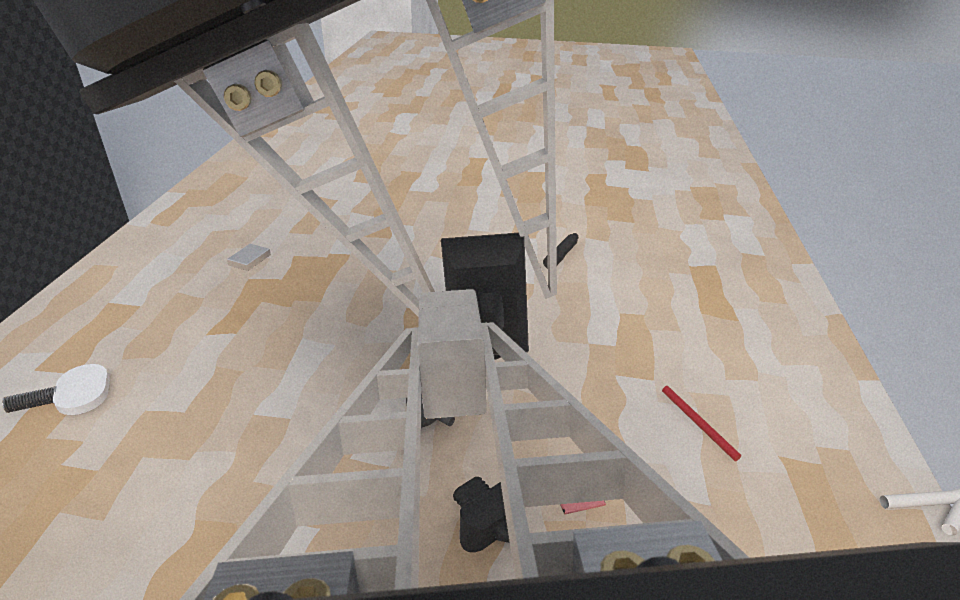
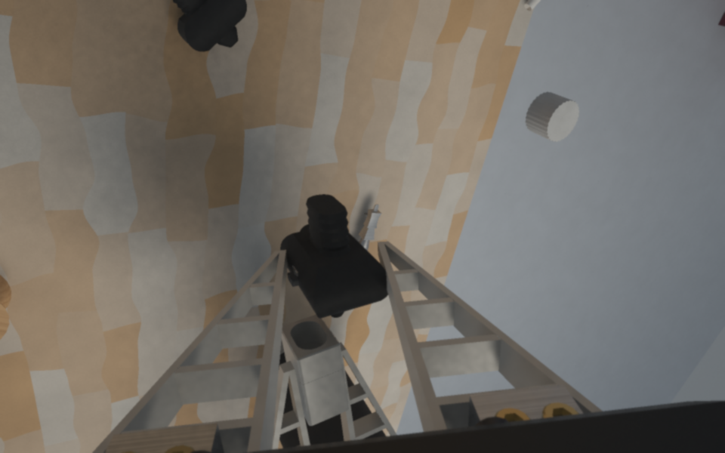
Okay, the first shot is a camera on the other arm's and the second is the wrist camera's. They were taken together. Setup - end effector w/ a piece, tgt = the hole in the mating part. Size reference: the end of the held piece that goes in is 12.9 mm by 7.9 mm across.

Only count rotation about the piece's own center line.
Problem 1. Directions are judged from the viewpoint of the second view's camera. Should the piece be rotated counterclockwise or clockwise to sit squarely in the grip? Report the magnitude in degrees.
18 degrees clockwise

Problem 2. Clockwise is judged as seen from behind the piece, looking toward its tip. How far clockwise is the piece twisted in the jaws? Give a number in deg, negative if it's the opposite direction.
-18

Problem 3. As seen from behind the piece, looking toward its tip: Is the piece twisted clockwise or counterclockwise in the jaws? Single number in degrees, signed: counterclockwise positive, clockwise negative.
18
